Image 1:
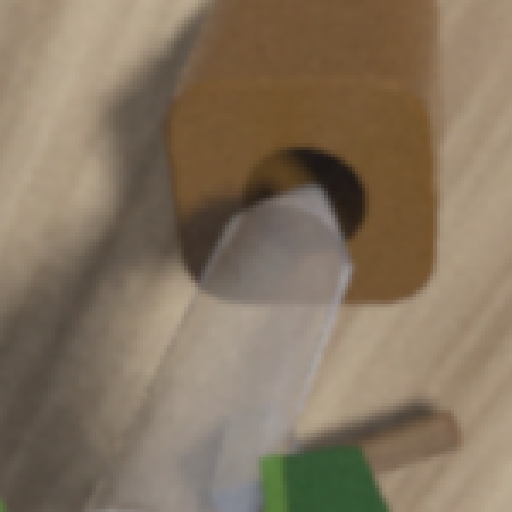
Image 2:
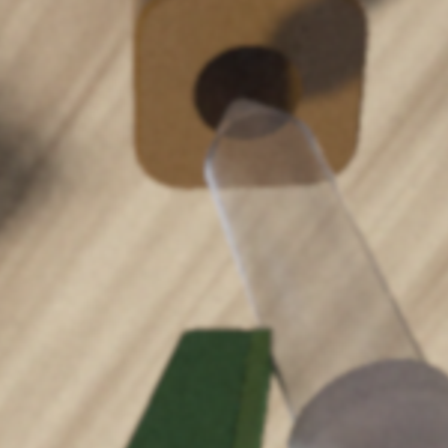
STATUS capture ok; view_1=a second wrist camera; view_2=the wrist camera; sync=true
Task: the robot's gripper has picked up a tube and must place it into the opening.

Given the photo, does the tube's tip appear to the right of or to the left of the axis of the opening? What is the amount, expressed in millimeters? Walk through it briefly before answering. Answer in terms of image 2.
Leading end at x=241, y=111, opening at x=247, y=93
Gap along the axis ≈ 1.9 mm
Pushed straight in, it lands at x=239, y=103
Its miss has a component of 10.0 px to the left
Scale that way ≈ 8.18 px/mm
Offset = 10.0 / 8.18 = 1.2 mm
=> Left, 1.2 mm

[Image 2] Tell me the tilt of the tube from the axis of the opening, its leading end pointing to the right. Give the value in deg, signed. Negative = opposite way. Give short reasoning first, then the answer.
Leading end at x=241, y=111
50 mm back along its center line: x=356, y=384
If it were straight, that would be at x=291, y=395
The difference has a component of 66.6 px to the right
At about 11.48 px/mm, that's 66.6 / 11.48 = 5.8 mm
Its back end leans asin(5.8 / 50) = 7° that way, so its leading end points to the left
=> -7

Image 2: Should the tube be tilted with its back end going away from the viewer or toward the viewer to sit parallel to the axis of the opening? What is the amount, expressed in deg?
Toward, 1 degree

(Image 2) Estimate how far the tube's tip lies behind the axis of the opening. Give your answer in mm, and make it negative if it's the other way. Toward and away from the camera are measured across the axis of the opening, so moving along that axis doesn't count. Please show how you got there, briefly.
Image 2: leading end at x=241, y=111, opening at x=247, y=93
Image 1: leading end at x=310, y=198, opening at x=304, y=201
Let g be the gap along the axis, d the offset away from image 2's camera, and s the offset to the right in image 2
s ≈ -1.2 mm
In image 2 it looks 2.1 mm out along the axis: 0.49 g + 0.87 d + 0.01 s = 2.1
In image 1 it looks -0.4 mm out along the axis: 0.53 g - 0.77 d + 0.37 s = -0.4
Solving: g = 2.0 mm, d = 1.3 mm
=> 1.3
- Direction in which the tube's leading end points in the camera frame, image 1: [0.30, -0.49, 0.82]
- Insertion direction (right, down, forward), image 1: [0.19, -0.49, 0.85]
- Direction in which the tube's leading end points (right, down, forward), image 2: [-0.33, -0.44, 0.84]
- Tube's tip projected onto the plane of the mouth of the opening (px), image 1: x=312, y=189
